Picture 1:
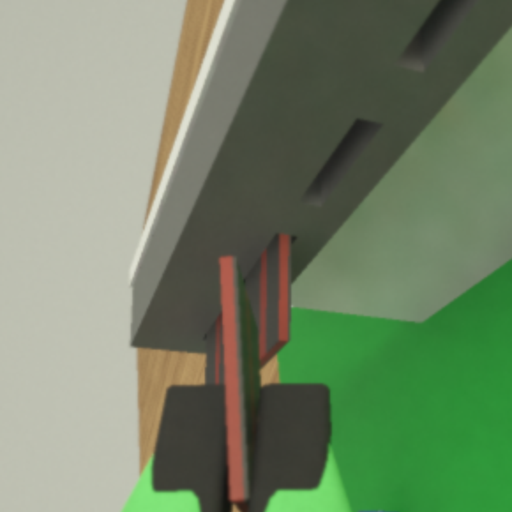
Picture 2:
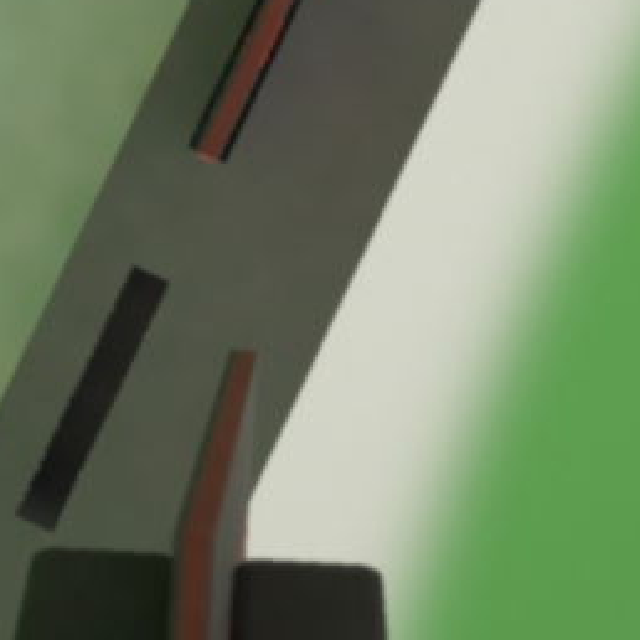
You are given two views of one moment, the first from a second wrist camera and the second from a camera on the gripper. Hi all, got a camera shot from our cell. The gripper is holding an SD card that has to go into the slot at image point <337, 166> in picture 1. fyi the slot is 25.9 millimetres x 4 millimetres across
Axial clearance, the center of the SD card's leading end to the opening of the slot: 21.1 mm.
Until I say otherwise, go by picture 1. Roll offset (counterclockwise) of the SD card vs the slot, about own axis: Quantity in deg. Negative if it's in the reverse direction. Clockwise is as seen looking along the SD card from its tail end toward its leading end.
22

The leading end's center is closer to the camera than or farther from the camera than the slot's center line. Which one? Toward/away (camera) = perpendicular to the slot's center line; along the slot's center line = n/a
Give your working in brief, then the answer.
Picture 1: leading end at (240, 296), slot at (337, 166)
Picture 2: leading end at (235, 503), slot at (92, 398)
Let g be the gap along the axis, d the offset away from picture 1's camera, and s the offset to the right in picture 1
s ≈ -13.9 mm
In picture 1 it looks 17.6 mm out along the axis: 0.87 g + 0.49 d + 0.03 s = 17.6
In picture 2 it looks 2.4 mm out along the axis: 0.27 g - 0.92 d + 0.29 s = 2.4
Solving: g = 21.2 mm, d = -0.8 mm
Answer: Closer

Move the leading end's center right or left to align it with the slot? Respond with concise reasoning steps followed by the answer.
Leading end at (240, 296), slot at (337, 166)
Gap along the axis ≈ 21.1 mm
Pushed straight in, it lands at (243, 161)
Its miss has a component of 93.7 px left
Scale that way ≈ 6.76 px/mm
Offset = 93.7 / 6.76 = 13.9 mm
Answer: Right

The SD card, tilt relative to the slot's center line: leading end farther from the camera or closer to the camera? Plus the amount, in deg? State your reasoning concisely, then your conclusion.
If it were straight, the SD card would be seen about 69° from end-on
It's seen about 64° from end-on
Its tail end leans 69 - 64 = 5° closer to the camera, so its leading end points farther from the camera
Answer: Farther, 5°
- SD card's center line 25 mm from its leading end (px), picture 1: (249, 467)
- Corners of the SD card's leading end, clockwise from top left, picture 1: (219, 256), (236, 255), (258, 328), (244, 330)
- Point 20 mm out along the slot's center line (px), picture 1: (338, 292)
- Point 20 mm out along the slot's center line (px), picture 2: (60, 464)
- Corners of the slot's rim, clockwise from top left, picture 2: (132, 264), (170, 282), (52, 533), (14, 515)
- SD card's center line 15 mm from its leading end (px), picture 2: (215, 601)
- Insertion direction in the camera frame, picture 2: [-0.01, 0.03, 1.00]
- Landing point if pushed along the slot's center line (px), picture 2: (237, 425)
